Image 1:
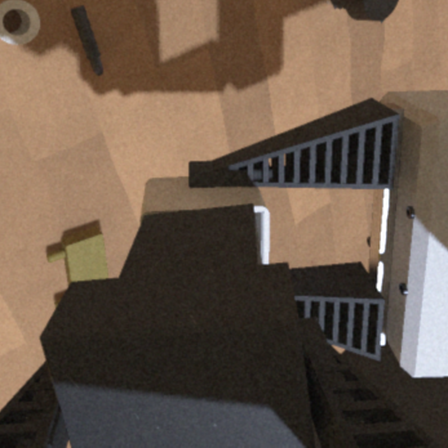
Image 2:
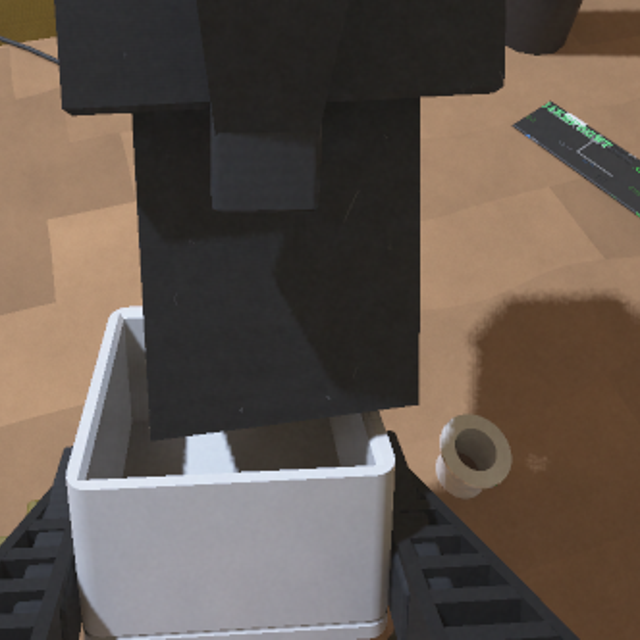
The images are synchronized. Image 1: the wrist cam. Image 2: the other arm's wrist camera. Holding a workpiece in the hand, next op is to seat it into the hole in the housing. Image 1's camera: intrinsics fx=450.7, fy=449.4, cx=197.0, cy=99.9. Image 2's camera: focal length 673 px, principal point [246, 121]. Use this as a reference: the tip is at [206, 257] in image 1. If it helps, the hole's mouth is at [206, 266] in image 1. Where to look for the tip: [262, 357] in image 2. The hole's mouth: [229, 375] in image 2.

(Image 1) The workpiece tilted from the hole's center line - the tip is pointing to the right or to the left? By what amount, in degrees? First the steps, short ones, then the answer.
Tip at [206, 257]
50 mm back along its center line: [193, 367]
If it were straight, that would be at [219, 366]
The difference has a component of 25.4 px to the left
At about 3.78 px/mm, that's 25.4 / 3.78 = 6.7 mm
Its rear end leans asin(6.7 / 50) = 8° that way, so its tip points to the right
Answer: 8° right
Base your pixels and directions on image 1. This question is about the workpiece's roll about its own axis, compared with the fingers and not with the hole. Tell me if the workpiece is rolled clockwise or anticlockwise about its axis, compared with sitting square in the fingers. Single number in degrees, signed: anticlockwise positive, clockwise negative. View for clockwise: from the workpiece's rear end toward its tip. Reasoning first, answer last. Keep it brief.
Across its tip, its midline runs from [154, 262] to [260, 252]
Square in the fingers, that would run from [153, 256] to [261, 259]
So it's rolled about 8° anticlockwise
Answer: +8
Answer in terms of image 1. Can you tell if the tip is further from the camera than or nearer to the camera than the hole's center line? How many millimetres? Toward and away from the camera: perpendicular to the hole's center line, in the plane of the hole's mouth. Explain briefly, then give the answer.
Image 1: tip at [206, 257], hole at [206, 266]
Image 2: tip at [262, 357], hole at [229, 375]
Let g be the gap along the axis, d the offset away from image 1's camera, and s the offset to the right in image 1
s ≈ 0.6 mm
In image 1 it looks -2.9 mm out along the axis: 0.56 g + 0.83 d = -2.9
In image 2 it looks 2.7 mm out along the axis: 0.8 g - 0.05 d - 0.59 s = 2.7
Solving: g = 3.5 mm, d = -5.8 mm
Answer: 5.8 mm nearer
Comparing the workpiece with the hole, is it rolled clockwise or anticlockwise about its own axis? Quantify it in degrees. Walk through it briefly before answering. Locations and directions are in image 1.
Across its tip, its midline runs from [154, 262] to [260, 252]
Matched to the hole, that would run from [153, 256] to [261, 259]
So it's rolled about 8° anticlockwise
Answer: 8° anticlockwise
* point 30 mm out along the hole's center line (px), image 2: [224, 218]
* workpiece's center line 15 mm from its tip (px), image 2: [259, 275]
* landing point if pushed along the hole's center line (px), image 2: [262, 374]
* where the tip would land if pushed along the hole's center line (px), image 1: [206, 252]
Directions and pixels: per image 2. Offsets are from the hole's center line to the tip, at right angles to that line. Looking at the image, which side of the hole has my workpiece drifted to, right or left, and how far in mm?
Right, 5.9 mm
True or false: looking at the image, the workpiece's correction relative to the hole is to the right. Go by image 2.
False
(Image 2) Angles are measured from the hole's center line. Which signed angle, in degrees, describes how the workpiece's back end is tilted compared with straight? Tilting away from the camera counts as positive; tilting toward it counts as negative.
+8°
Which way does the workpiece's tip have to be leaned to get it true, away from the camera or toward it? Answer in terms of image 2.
Away
